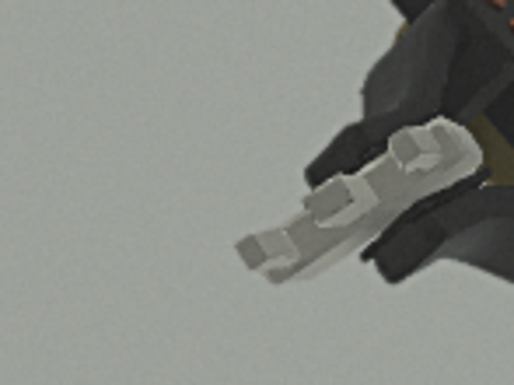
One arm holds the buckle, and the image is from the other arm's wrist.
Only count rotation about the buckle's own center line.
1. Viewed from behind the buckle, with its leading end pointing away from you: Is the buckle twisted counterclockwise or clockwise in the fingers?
Counterclockwise
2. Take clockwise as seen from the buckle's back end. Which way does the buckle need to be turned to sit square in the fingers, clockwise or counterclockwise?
Clockwise
